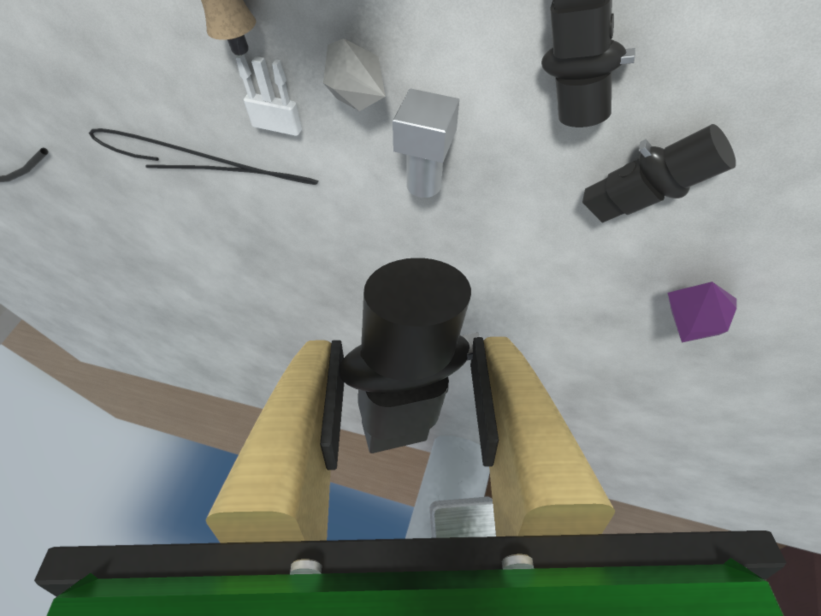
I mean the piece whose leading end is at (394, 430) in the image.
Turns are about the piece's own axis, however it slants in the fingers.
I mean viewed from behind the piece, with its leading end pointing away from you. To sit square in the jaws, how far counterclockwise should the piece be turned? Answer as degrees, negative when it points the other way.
-15.3
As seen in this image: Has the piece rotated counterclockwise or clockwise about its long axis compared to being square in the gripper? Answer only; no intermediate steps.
Counterclockwise
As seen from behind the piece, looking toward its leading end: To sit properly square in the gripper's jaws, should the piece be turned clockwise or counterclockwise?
Clockwise
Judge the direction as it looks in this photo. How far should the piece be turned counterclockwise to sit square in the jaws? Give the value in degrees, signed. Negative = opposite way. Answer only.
-15.3
